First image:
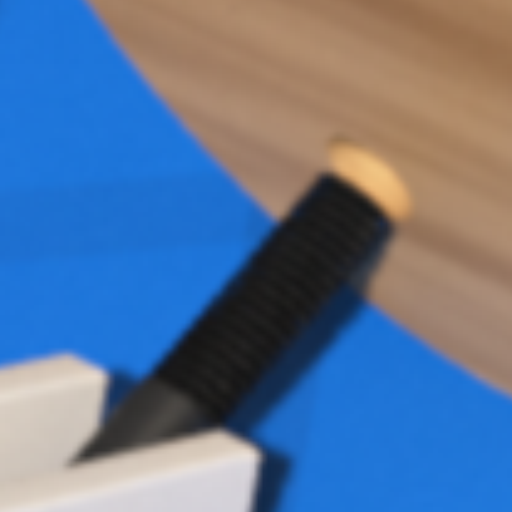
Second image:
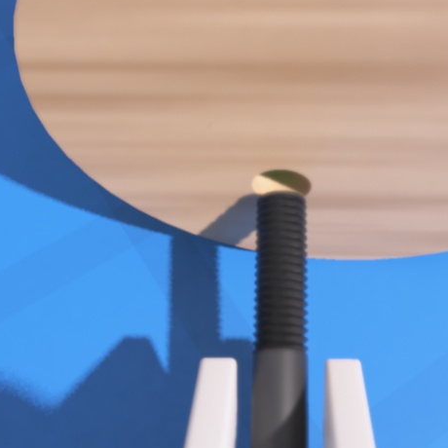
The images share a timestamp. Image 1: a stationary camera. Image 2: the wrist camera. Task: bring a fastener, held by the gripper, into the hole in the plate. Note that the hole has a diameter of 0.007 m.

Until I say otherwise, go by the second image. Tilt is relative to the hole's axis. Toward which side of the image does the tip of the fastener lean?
Left
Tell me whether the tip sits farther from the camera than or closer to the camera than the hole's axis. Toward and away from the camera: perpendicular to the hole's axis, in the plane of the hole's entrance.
farther
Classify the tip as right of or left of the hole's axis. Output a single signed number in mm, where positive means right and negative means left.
0
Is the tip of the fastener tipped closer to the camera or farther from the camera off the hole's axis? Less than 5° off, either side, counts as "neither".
closer
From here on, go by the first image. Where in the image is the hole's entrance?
[369, 178]
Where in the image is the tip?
[357, 200]
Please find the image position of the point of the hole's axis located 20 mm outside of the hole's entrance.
[149, 380]
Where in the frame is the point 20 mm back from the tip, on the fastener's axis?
[158, 431]
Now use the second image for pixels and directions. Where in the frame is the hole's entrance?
[281, 185]
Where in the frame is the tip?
[281, 199]
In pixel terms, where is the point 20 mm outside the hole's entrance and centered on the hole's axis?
[273, 351]
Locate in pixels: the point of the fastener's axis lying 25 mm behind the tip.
[279, 426]
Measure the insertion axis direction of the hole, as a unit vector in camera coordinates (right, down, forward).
[0.04, -0.81, 0.58]
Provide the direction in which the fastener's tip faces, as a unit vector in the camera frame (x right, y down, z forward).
[0.01, -0.88, 0.48]
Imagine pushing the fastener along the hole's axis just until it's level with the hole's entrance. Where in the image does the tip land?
[282, 189]
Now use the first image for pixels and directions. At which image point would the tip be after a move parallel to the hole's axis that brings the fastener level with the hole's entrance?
[373, 186]
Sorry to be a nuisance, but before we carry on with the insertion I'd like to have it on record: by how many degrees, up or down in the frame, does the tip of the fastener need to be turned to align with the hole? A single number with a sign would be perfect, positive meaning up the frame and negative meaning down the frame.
-6°
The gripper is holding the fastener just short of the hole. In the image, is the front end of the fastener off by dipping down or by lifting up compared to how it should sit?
up
